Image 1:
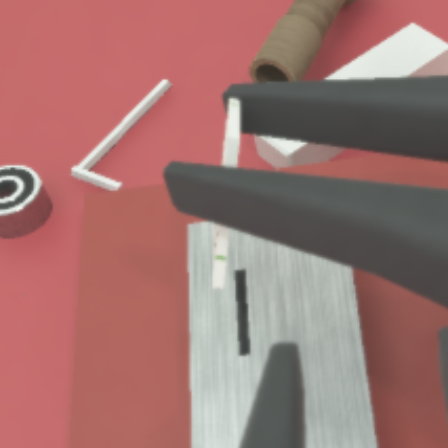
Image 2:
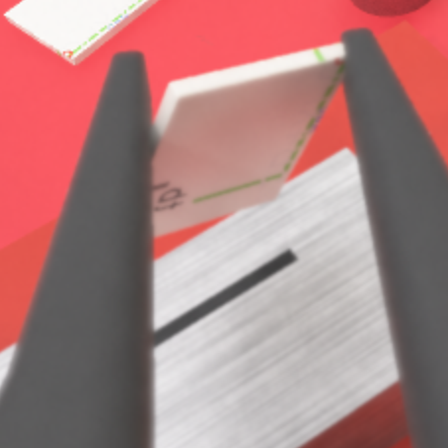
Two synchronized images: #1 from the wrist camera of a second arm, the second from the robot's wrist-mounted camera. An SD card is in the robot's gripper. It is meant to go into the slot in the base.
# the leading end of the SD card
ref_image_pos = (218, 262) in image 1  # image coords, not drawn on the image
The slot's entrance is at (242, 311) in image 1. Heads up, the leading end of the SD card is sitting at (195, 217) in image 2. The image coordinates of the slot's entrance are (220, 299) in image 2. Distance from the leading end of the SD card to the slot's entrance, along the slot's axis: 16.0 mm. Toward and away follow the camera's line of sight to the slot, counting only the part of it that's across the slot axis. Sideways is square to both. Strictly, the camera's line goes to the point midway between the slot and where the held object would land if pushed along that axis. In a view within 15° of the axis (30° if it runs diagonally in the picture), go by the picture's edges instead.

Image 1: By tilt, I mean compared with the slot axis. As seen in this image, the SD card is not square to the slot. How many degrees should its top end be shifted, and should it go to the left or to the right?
21.1 degrees, to the left
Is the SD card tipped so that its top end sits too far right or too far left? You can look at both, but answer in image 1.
right
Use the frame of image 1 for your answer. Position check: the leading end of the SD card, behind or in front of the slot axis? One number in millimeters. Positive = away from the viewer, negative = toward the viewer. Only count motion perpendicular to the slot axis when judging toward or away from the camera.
1
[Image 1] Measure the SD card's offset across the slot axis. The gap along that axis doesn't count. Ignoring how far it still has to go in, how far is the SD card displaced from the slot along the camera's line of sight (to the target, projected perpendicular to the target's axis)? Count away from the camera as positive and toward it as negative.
+1 mm
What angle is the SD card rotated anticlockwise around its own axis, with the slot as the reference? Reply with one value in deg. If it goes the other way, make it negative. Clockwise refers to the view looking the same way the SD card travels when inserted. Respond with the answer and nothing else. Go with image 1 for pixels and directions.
-1.2
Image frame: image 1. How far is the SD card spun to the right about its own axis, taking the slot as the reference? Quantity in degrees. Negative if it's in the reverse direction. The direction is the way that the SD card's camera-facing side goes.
-1.2
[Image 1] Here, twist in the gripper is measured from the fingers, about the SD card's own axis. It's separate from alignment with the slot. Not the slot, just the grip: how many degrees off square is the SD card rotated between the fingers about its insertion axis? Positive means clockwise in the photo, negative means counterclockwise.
-23.5°
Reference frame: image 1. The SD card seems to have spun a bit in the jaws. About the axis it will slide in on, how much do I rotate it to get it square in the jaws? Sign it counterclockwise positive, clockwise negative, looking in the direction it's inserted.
-23.5°
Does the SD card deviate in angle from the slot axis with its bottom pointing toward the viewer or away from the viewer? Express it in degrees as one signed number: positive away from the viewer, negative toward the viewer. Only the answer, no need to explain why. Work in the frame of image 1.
-19.3
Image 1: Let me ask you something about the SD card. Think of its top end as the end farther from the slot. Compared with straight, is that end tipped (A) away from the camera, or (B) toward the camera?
A
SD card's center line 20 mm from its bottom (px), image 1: (228, 173)
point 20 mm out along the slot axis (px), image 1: (223, 252)
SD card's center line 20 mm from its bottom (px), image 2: (238, 129)
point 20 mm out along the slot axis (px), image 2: (187, 212)
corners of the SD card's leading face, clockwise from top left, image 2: (108, 236), (267, 188), (275, 200), (115, 250)
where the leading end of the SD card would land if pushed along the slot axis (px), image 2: (220, 285)
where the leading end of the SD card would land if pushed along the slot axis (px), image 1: (233, 308)
